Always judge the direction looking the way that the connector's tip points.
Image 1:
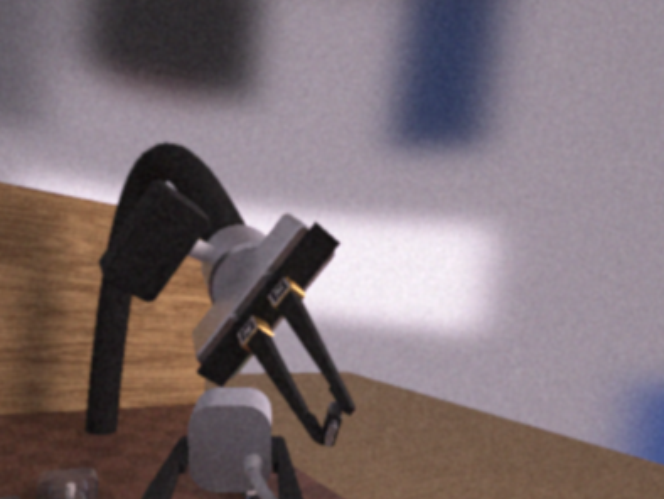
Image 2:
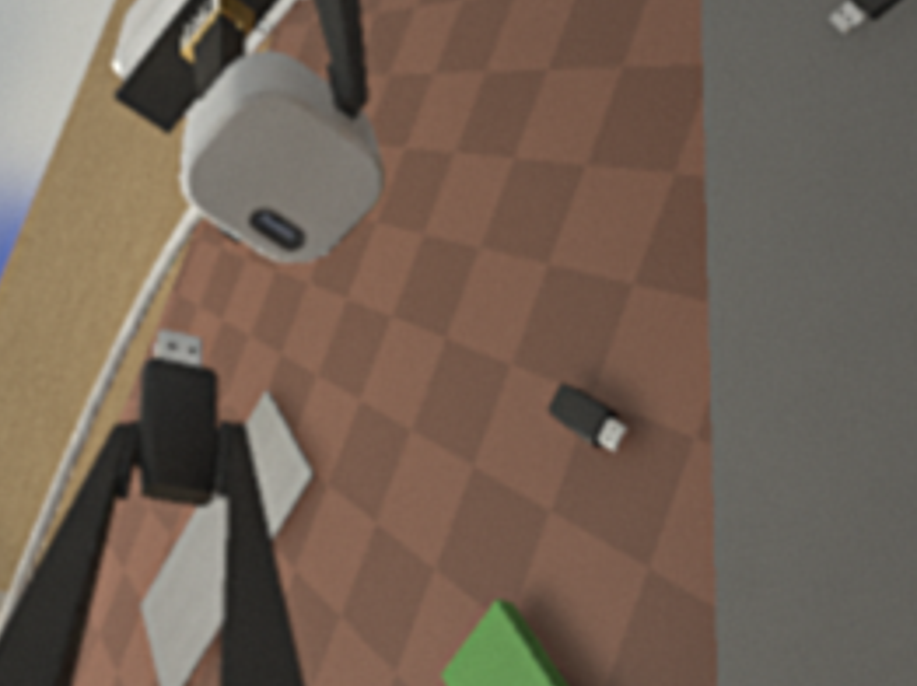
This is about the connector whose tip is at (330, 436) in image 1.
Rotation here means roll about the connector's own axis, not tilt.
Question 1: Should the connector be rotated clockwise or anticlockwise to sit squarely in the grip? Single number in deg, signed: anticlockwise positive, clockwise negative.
24

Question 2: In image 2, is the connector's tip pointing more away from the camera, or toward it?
away

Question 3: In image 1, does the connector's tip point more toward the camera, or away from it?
toward
